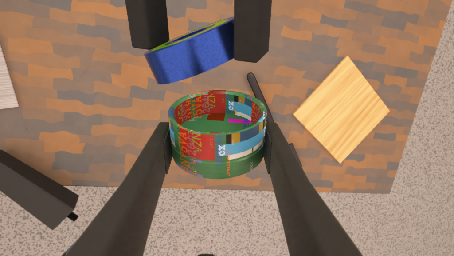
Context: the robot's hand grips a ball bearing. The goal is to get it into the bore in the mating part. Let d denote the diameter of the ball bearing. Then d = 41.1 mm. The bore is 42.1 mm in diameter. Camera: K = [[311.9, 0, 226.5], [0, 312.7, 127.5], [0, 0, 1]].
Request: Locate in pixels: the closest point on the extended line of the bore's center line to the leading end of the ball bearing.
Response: (216, 60)
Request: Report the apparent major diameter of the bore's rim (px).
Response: 88 px
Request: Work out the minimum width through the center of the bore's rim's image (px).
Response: 40 px
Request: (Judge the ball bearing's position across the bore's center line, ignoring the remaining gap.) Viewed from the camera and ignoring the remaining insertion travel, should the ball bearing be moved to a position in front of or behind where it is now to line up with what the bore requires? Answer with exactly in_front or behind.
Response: behind
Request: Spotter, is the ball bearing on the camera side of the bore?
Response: Yes
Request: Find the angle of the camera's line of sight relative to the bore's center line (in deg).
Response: 63°
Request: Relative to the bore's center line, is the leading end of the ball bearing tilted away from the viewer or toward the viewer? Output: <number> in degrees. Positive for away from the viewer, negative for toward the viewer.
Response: -9
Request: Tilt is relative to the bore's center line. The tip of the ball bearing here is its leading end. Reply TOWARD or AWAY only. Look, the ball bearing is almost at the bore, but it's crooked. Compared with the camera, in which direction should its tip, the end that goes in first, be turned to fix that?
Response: AWAY
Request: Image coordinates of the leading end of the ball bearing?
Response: (201, 63)
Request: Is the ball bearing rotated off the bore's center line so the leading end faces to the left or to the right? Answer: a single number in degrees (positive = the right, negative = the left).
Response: 20
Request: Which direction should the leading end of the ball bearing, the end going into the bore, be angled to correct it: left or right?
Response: left
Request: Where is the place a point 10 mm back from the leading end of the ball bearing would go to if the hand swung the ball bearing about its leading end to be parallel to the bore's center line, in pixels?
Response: (200, 40)
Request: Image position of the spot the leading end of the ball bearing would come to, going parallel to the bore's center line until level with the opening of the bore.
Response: (203, 113)
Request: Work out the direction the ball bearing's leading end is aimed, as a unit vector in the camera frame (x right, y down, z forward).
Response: [0.35, 0.86, 0.36]
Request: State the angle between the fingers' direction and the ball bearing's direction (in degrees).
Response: 22°
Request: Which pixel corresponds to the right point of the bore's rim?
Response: (261, 108)
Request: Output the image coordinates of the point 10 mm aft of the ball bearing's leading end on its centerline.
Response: (192, 41)
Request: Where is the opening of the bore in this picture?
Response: (217, 109)
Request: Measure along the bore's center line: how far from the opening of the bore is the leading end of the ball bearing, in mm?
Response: 23.9 mm
